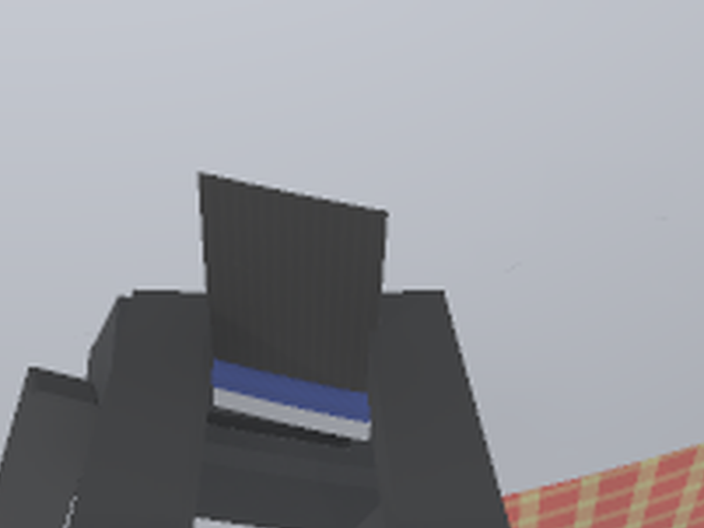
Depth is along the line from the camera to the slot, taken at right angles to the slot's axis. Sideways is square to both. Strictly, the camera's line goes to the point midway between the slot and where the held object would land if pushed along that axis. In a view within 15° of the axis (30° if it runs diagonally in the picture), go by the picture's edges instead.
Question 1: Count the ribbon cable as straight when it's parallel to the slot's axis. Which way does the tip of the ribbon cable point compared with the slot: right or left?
Right
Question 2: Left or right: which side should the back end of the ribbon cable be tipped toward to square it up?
Right
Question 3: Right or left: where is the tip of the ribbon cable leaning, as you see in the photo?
right
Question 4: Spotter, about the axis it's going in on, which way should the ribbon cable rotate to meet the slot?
Counterclockwise
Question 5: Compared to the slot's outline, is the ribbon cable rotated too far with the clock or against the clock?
with
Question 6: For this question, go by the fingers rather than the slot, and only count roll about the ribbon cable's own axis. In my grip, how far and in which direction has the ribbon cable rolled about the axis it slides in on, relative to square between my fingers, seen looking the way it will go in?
16° clockwise
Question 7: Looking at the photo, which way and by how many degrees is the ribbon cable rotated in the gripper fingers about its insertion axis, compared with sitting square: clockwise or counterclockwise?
clockwise, 16°
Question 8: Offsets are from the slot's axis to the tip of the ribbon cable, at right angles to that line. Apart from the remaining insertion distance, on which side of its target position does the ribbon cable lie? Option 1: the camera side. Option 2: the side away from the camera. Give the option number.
1
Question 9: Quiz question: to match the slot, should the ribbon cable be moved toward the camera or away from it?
Away from it
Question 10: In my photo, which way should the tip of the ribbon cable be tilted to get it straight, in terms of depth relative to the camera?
Toward the camera
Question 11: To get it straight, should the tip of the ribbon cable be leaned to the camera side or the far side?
Lean it 12° to the camera side.
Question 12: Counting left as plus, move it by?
1.2 mm
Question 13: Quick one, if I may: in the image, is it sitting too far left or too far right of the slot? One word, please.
right
